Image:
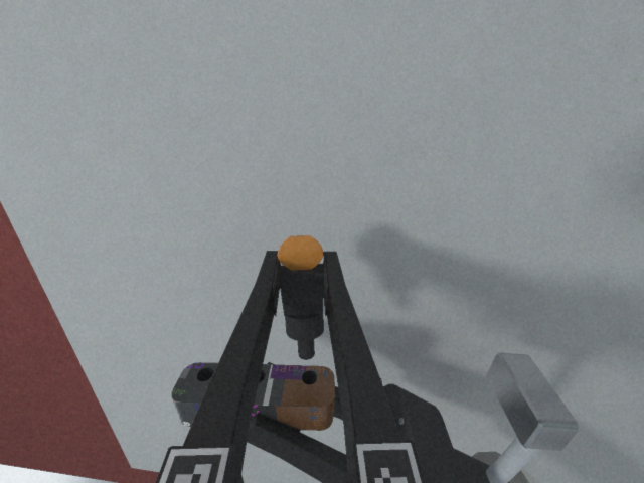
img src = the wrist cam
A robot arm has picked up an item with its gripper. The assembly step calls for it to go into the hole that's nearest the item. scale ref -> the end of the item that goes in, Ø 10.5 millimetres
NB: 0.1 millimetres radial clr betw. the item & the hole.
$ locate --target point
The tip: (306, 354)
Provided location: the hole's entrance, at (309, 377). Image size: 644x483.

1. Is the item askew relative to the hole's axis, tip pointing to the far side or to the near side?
near side

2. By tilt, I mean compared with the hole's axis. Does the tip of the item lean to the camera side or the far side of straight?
It leans to the camera side, by 13°.

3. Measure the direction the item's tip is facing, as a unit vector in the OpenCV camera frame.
[0.04, 0.96, 0.26]

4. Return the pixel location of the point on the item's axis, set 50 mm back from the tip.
(302, 281)

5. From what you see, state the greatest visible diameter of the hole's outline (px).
16 px

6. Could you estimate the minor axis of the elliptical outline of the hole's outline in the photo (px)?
14 px

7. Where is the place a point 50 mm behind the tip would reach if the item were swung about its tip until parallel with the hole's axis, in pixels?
(306, 291)

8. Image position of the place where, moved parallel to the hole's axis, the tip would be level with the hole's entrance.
(306, 377)

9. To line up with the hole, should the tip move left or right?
right

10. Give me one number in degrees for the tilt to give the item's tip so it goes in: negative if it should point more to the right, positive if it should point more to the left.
+3°

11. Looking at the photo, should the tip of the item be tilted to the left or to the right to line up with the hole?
To the left.
